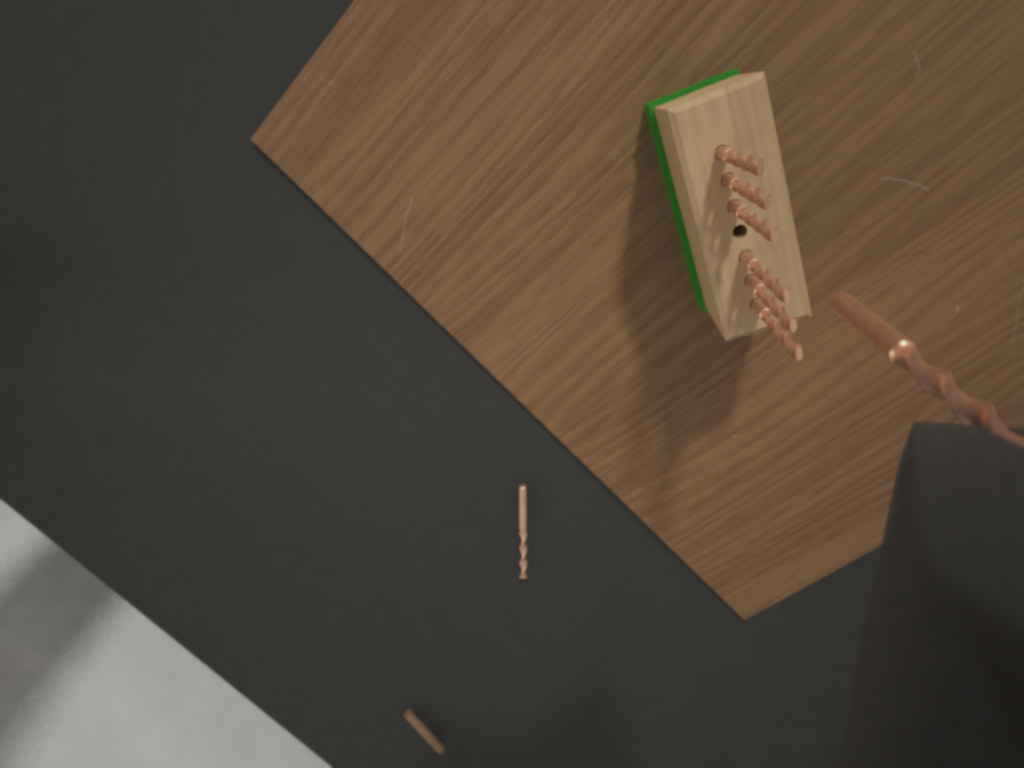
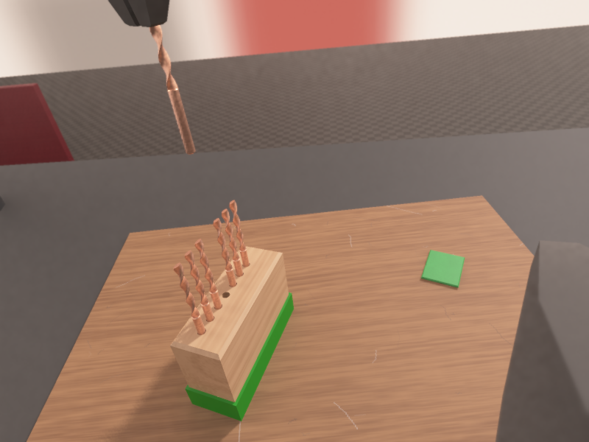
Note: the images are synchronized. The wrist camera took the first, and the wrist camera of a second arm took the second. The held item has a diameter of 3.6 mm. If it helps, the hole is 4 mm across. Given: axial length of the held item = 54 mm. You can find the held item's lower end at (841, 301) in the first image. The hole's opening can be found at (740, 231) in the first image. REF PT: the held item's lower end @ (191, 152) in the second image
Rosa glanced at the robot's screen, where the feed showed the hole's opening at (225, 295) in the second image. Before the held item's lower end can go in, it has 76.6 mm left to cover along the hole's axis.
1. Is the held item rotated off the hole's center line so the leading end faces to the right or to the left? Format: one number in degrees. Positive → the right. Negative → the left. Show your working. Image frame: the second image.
Leading end at (191, 152)
30 mm back along its center line: (167, 71)
If it were straight, that would be at (168, 71)
The difference has a component of 1.0 px to the left
At about 3.04 px/mm, that's 1.0 / 3.04 = 0.3 mm
Its tail end leans asin(0.3 / 30) = 1° that way, so its leading end points to the right
=> 1
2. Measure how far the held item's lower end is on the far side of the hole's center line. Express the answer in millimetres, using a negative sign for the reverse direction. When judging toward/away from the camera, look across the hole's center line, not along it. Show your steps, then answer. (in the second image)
The second image: leading end at (191, 152), hole at (225, 295)
The first image: leading end at (841, 301), hole at (740, 231)
Let g be the gap along the axis, d the offset away from the second image's camera, and s the offset to the right in the second image
s ≈ 2.1 mm
In the second image it looks 55.7 mm out along the axis: 0.71 g + 0.7 d - 0.01 s = 55.7
In the first image it looks 21.4 mm out along the axis: 0.3 g - 0.95 d - 0.12 s = 21.4
Solving: g = 77.0 mm, d = 1.5 mm
=> 1.5
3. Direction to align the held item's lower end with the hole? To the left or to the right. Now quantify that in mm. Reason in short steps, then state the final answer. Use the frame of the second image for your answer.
Leading end at (191, 152), hole at (225, 295)
Gap along the axis ≈ 76.6 mm
Pushed straight in, it lands at (229, 291)
Its miss has a component of 4.3 px to the right
Scale that way ≈ 2.05 px/mm
Offset = 4.3 / 2.05 = 2.1 mm
=> left, 2.1 mm
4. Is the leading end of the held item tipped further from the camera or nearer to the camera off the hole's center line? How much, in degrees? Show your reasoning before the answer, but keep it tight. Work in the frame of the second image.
If it were straight, the held item would be seen about 67° from end-on
It's seen about 67° from end-on
Its tail end leans 67 - 67 = 0°
=> 0°
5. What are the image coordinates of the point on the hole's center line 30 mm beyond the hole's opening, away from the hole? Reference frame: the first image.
(768, 255)
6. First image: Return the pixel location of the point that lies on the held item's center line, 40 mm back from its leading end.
(965, 404)
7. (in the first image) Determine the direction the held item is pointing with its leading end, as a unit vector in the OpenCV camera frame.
[0.11, -0.43, 0.90]
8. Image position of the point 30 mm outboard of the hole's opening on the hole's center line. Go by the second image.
(212, 249)
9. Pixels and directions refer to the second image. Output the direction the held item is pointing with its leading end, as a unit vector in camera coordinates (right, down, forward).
[0.11, 0.81, 0.58]
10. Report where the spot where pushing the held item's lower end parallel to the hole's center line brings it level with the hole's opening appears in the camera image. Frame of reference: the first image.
(740, 222)
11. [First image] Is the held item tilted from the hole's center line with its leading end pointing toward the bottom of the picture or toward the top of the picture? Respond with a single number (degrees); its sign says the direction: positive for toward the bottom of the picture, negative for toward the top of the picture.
0
